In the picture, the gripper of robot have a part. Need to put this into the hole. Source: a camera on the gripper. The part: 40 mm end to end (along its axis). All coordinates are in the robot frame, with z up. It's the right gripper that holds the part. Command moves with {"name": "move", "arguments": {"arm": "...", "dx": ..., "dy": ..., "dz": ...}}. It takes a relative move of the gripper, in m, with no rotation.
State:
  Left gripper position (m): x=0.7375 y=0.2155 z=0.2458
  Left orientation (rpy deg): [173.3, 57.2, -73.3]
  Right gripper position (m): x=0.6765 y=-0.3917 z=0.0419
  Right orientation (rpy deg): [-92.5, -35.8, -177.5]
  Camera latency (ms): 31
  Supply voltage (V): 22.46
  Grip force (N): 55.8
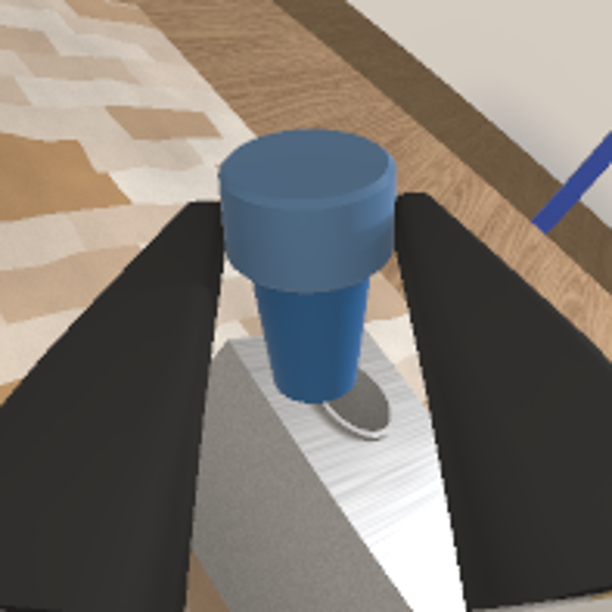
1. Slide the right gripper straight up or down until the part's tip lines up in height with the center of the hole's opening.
{"name": "move", "arguments": {"arm": "right", "dx": 0.0000, "dy": 0.0000, "dz": -0.0144}}

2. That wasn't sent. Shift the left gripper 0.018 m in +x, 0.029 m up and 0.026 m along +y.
{"name": "move", "arguments": {"arm": "left", "dx": 0.0180, "dy": 0.0260, "dz": 0.0290}}

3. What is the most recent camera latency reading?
31 ms
